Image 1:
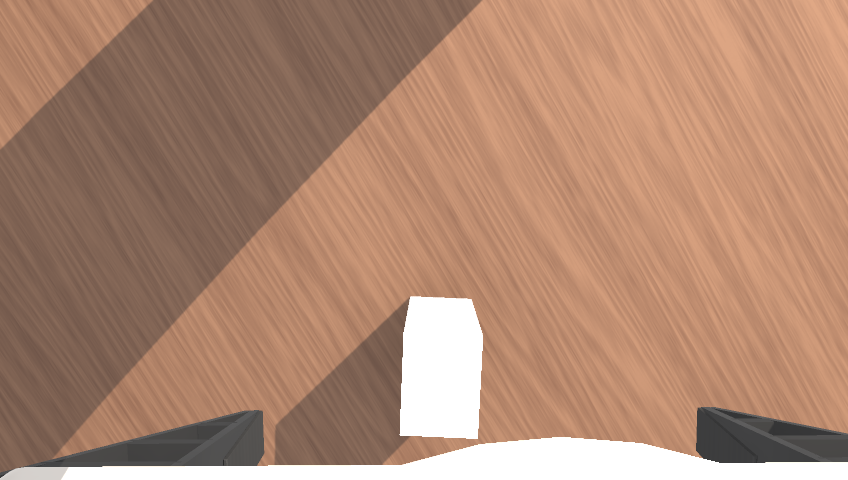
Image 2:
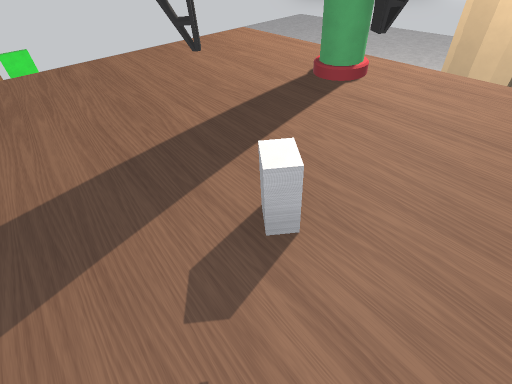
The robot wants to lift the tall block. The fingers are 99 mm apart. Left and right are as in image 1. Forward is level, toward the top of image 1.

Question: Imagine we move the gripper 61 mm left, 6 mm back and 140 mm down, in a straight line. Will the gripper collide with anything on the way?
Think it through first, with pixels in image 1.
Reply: Path of the gripper's tip: (478, 430) to (321, 318)
Height above the table: 130 mm to -10 mm
After 111 mm, a finger hits the tall block at (479, 339).
Answer: Yes.
